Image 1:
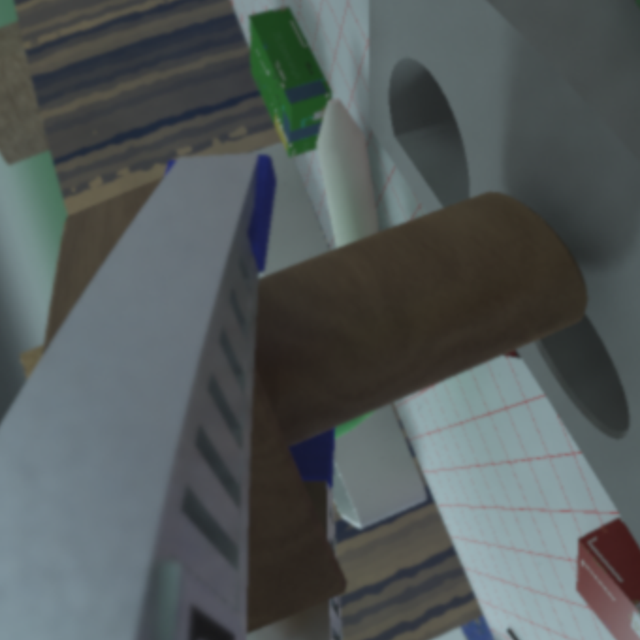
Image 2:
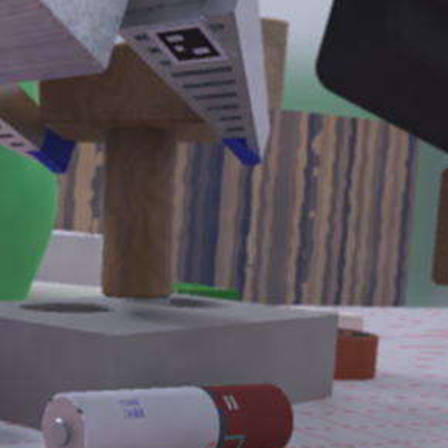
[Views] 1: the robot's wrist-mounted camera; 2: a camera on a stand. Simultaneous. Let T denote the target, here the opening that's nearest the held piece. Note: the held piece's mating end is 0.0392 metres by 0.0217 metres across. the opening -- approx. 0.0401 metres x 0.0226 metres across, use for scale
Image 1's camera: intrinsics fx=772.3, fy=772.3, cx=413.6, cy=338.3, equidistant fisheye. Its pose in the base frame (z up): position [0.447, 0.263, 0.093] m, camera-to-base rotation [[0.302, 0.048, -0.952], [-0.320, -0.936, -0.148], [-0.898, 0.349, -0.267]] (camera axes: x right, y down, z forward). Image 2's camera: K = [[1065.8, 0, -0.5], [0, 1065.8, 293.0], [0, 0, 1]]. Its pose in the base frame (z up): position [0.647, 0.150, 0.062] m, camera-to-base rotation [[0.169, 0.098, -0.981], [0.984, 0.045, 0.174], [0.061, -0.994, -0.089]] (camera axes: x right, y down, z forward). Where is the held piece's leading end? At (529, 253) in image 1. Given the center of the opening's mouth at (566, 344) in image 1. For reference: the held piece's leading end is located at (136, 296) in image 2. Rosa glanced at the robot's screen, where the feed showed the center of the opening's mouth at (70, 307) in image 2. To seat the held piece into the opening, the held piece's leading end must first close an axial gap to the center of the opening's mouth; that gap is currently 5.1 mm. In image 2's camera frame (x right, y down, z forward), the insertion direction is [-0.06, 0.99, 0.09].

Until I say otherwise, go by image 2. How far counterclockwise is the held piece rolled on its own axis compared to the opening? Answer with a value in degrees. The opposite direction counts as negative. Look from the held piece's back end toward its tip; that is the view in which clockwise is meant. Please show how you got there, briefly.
Across its tip, its midline runs from (105, 295) to (168, 297)
Matched to the opening, that would run from (111, 295) to (163, 297)
So it's rolled about 30° counterclockwise
Final answer: 30

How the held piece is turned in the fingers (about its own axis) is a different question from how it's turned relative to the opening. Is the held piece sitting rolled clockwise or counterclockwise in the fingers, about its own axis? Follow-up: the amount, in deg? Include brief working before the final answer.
Across its tip, its midline runs from (105, 295) to (168, 297)
Square in the fingers, that would run from (111, 295) to (163, 297)
So it's rolled about 30° counterclockwise
Final answer: 30 deg counterclockwise

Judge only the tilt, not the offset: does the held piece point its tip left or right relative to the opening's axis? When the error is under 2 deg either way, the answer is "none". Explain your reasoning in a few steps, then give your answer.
Tip at (136, 296)
50 mm back along its center line: (140, 135)
If it were straight, that would be at (148, 135)
The difference has a component of 7.4 px left
At about 3.25 px/mm, that's 7.4 / 3.25 = 2.3 mm
Its back end leans asin(2.3 / 50) = 3° that way, so its tip points right
Final answer: right

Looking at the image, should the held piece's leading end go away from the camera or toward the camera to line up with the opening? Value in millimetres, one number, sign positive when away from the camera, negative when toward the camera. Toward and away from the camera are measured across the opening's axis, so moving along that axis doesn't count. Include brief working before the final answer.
Image 2: tip at (136, 296), opening at (70, 307)
Image 1: tip at (529, 253), opening at (566, 344)
Let g be the gap along the axis, d the offset away from image 2's camera, and s the offset to the right in image 2
s ≈ 20.3 mm
In image 2 it looks 4.9 mm out along the axis: 1.0 g + 0.1 d = 4.9
In image 1 it looks -17.0 mm across the axis (down is positive): -0.49 d - 0.87 s = -17.0
Solving: g = 5.0 mm, d = -1.3 mm
Final answer: 1.3

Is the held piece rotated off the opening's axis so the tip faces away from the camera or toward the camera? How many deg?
3 deg toward
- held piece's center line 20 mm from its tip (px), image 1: (425, 294)
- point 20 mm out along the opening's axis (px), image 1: (473, 383)
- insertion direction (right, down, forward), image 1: [0.90, -0.35, 0.27]
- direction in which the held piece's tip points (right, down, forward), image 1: [0.90, -0.37, 0.21]
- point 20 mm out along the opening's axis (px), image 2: (75, 244)
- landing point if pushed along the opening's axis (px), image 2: (135, 312)
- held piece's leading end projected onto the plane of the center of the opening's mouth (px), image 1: (553, 244)

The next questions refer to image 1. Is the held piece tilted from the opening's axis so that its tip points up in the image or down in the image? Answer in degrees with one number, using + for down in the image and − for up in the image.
-1

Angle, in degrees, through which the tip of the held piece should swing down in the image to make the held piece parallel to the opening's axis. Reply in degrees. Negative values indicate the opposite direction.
1

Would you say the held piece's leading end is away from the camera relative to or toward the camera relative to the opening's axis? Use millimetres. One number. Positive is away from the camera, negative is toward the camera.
-10.1

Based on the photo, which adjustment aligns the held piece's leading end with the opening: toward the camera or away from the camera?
away
